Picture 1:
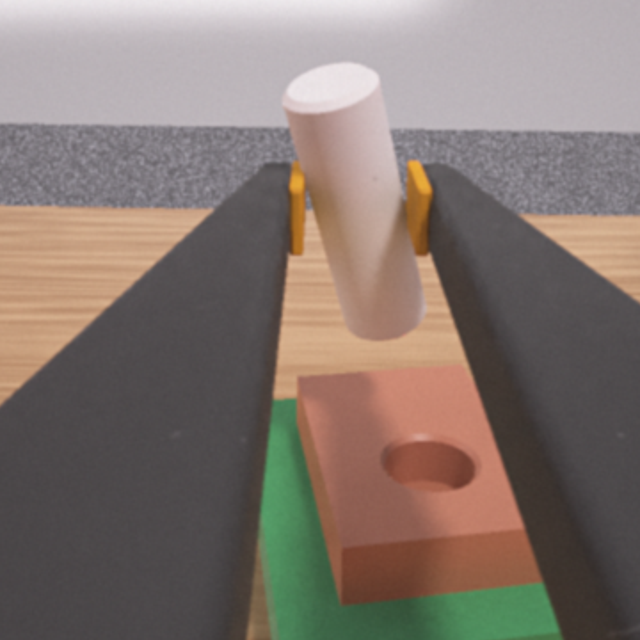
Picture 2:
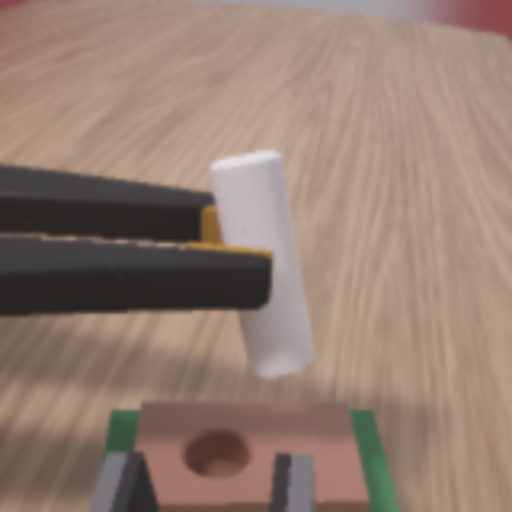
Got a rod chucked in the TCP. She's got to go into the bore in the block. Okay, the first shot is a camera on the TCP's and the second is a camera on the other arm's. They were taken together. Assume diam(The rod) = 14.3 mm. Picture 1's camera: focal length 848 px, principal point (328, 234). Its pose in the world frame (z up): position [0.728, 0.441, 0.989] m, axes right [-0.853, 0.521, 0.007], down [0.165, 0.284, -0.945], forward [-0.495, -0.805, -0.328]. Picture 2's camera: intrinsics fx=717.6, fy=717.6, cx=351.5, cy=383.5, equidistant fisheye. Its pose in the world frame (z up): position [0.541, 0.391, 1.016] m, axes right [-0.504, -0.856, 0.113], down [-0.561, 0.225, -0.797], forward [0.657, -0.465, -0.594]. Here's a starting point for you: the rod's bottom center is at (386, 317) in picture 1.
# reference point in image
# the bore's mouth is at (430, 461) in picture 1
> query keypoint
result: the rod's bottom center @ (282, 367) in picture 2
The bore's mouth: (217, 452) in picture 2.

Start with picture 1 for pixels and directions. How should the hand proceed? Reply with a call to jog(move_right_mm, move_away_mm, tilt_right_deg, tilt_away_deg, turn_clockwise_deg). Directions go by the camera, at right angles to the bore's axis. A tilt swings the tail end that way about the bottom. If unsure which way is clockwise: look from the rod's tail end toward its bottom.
jog(8.5, -12.2, 12, 16, 0)
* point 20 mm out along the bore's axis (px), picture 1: (436, 352)
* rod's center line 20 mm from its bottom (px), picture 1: (363, 223)
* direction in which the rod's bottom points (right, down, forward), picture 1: [0.22, 0.81, 0.55]
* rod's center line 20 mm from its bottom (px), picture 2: (265, 276)
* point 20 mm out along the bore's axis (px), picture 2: (216, 380)
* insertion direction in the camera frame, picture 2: [-0.11, 0.80, 0.59]
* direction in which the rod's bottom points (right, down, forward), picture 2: [0.14, 0.91, 0.39]
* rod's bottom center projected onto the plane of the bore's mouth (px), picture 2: (278, 437)
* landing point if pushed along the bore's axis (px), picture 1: (383, 418)

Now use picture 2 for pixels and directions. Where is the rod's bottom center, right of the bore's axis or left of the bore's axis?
right

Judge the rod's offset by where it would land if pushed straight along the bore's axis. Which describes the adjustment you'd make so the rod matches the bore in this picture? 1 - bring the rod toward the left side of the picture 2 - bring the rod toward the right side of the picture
1
